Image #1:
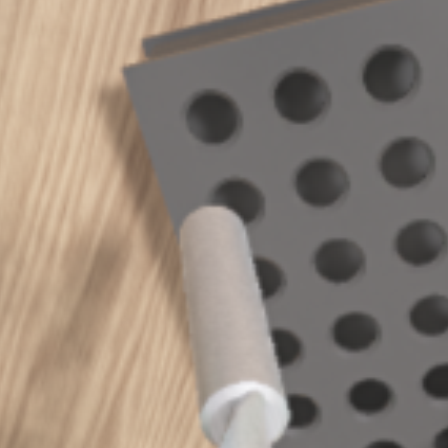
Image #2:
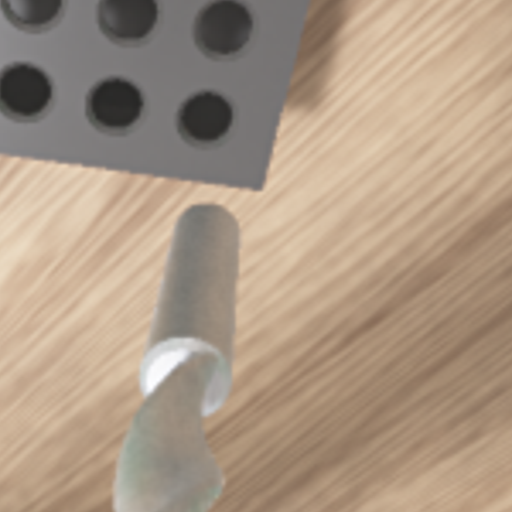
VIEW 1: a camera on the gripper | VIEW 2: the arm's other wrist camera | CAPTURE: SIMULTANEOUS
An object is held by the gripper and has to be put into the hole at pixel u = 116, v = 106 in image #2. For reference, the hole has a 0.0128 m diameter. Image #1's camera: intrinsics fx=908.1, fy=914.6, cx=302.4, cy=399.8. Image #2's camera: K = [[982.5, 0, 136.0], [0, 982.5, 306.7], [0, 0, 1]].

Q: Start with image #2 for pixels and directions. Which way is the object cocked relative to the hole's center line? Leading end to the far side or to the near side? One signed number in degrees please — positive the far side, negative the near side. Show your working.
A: If it were straight, the object would be seen about 28° from end-on
It's seen about 21° from end-on
Its tail end leans 28 - 21 = 7° to the near side, so its leading end points to the far side
Final answer: 7
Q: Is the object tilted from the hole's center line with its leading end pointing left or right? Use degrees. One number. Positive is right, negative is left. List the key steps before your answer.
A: Leading end at (207, 232)
50 mm back along its center line: (188, 355)
If it were straight, that would be at (228, 395)
The difference has a component of 39.2 px left
At about 7.0 px/mm, that's 39.2 / 7.0 = 5.6 mm
Its tail end leans asin(5.6 / 50) = 6° that way, so its leading end points right
Final answer: 6
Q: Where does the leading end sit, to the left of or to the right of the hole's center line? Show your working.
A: Leading end at (207, 232), hole at (116, 106)
Gap along the axis ≈ 66.4 mm
Pushed straight in, it lands at (189, 104)
Its miss has a component of 73.1 px right
Scale that way ≈ 4.09 px/mm
Offset = 73.1 / 4.09 = 17.9 mm
Final answer: Right
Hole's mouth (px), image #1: (299, 100)
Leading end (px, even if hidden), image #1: (212, 234)
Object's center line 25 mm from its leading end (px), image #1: (224, 302)
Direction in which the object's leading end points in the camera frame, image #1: [-0.16, -0.60, 0.78]
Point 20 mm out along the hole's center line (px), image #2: (115, 138)
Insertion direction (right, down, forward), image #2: [0.00, -0.53, 0.84]
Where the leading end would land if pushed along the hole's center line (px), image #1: (234, 129)
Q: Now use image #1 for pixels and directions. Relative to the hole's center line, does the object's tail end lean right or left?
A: Right
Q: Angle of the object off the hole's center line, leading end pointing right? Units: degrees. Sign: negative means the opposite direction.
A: -10
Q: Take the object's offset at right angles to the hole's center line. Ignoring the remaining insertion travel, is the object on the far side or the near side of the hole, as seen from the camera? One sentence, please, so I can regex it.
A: It is on the far side.
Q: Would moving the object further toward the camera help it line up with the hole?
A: Yes
